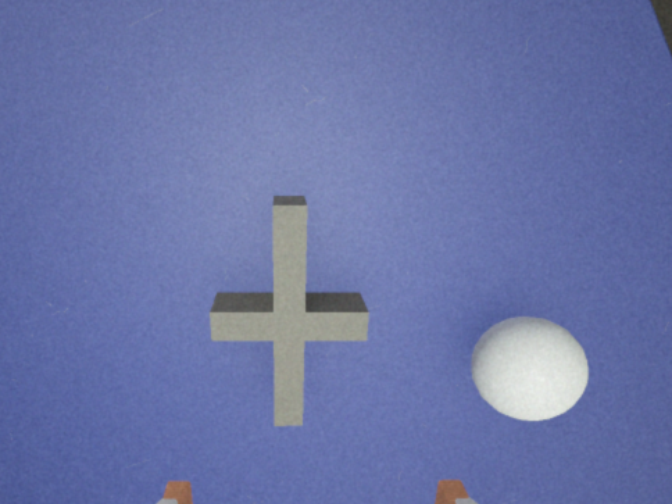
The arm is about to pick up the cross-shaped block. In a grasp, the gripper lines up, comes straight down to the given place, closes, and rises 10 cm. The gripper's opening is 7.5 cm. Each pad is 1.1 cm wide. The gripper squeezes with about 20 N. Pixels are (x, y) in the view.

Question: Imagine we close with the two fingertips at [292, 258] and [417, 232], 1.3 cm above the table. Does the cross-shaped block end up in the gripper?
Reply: No.
